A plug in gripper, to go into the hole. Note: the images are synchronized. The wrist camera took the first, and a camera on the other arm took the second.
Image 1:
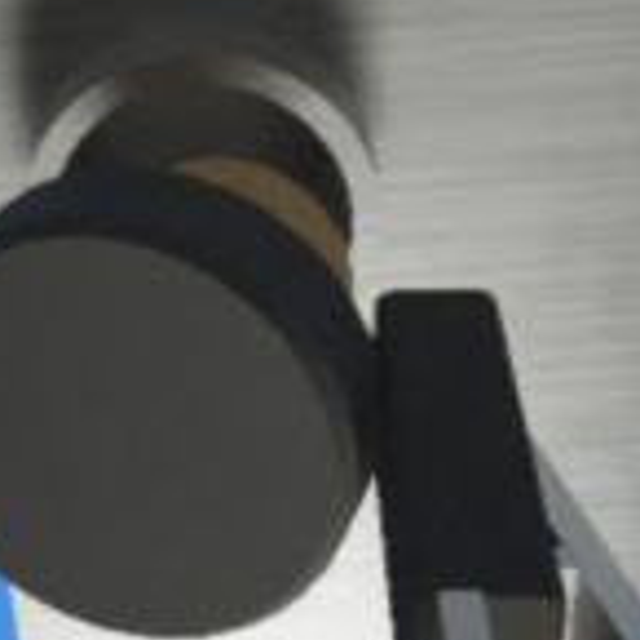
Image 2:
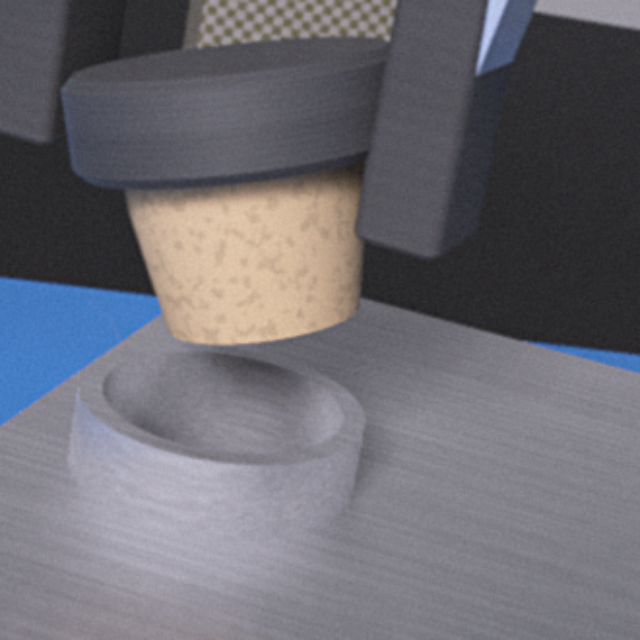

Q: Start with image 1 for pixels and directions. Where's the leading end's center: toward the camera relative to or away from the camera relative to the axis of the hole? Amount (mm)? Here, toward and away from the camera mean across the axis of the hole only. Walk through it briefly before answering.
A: Image 1: leading end at x=233, y=275, hole at x=202, y=227
Image 2: leading end at x=264, y=316, hole at x=224, y=399
Let g be the gap along the axis, d the offset away from image 1's camera, and s the offset to the right in image 1
s ≈ 2.3 mm
In image 1 it looks 3.2 mm out along the axis: 0.42 g + 0.91 d - 0.02 s = 3.2
In image 2 it looks 8.0 mm out along the axis: 0.92 g - 0.37 d - 0.16 s = 8.0
Solving: g = 8.9 mm, d = -0.5 mm
Answer: 0.5 mm toward
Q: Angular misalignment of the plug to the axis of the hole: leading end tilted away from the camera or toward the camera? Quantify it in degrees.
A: 1 deg toward
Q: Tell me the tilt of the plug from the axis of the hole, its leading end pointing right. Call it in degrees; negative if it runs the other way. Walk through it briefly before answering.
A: Leading end at x=233, y=275
20 mm back along its center line: x=136, y=417
If it were straight, that would be at x=233, y=420
The difference has a component of 97.2 px left
At about 16.31 px/mm, that's 97.2 / 16.31 = 6.0 mm
Its back end leans asin(6.0 / 20) = 17° that way, so its leading end points right
Answer: 17
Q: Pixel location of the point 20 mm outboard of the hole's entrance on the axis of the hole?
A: x=198, y=358
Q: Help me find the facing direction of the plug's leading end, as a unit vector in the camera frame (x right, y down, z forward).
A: [0.29, -0.51, 0.81]
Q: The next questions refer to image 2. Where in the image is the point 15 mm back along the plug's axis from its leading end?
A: x=244, y=153
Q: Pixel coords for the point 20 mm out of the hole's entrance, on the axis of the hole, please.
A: x=259, y=194
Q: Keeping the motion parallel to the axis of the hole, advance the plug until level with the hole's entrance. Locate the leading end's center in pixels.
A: x=249, y=405
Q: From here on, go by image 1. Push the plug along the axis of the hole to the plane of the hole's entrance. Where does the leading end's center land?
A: x=233, y=220
